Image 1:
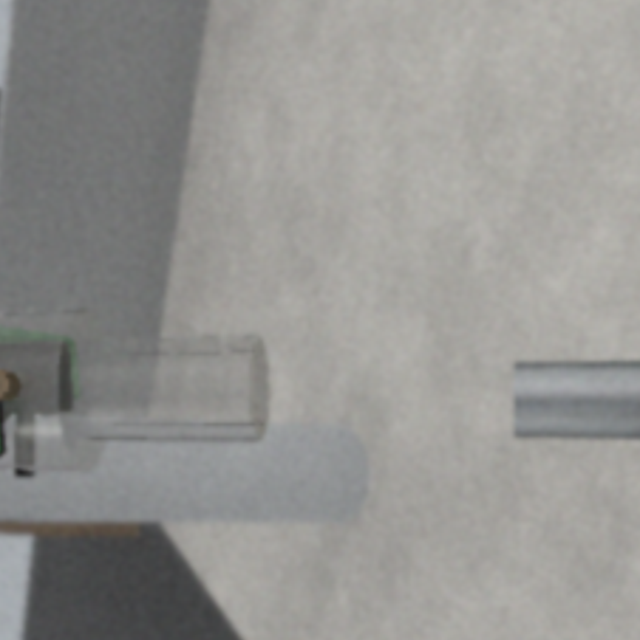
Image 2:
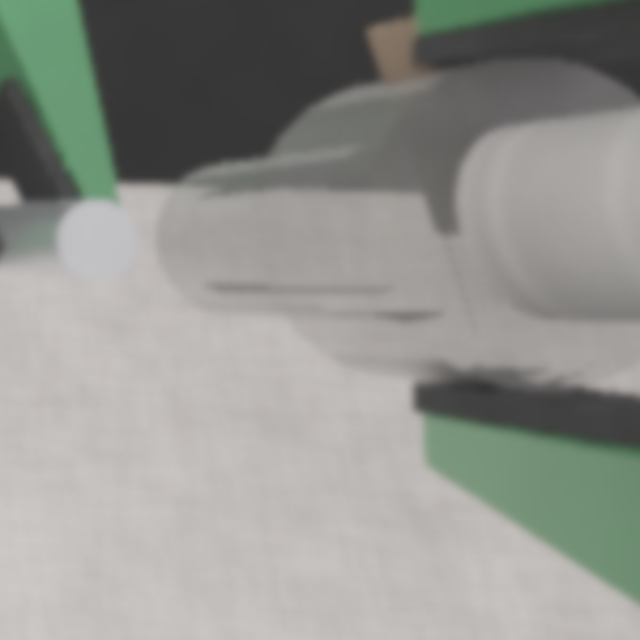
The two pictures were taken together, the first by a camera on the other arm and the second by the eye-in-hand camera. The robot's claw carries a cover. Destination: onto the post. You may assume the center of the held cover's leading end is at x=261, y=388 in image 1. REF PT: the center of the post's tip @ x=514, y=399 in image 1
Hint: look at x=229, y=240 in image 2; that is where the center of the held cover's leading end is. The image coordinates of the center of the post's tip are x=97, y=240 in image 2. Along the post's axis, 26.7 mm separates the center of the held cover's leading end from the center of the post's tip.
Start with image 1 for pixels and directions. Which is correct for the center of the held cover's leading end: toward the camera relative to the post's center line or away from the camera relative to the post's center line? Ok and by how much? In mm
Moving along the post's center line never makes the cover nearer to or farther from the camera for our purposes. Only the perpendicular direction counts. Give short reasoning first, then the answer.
Image 1: leading end at x=261, y=388, post at x=514, y=399
Image 2: leading end at x=229, y=240, post at x=97, y=240
Let g be the gap along the axis, d the offset away from image 1's camera, and s the offset downward in image 1
s ≈ -1.3 mm
In image 1 it looks 26.7 mm out along the axis: 1.0 g = 26.7
In image 2 it looks -0.1 mm across the axis (down is positive): 0.97 d - 0.23 s = -0.1
Solving: g = 26.7 mm, d = -0.4 mm
Answer: Toward, 0.4 mm
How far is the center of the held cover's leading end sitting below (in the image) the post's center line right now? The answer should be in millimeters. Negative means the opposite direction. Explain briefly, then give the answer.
Leading end at x=261, y=388, post at x=514, y=399
Gap along the axis ≈ 26.7 mm
Pushed straight on, it lands at x=514, y=387
Its miss has a component of 12.3 px up in the image
Scale that way ≈ 9.15 px/mm
Offset = 12.3 / 9.15 = 1.3 mm
Answer: -1.3
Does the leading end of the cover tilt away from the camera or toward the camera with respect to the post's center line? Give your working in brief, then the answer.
Leading end at x=261, y=388
30 mm back along its center line: x=30, y=390
If it were straight, that would be at x=34, y=388
The difference has a component of 3.4 px toward the camera
At about 3.01 px/mm, that's 3.4 / 3.01 = 1.1 mm
Its tail end leans asin(1.1 / 30) = 2° that way, so its leading end points away from the camera
Answer: Away
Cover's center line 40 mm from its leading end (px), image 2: x=599, y=218
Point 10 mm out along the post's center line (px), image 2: x=147, y=240
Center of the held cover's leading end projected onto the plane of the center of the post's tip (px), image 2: x=84, y=239
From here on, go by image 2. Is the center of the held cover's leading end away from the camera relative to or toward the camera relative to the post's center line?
Toward
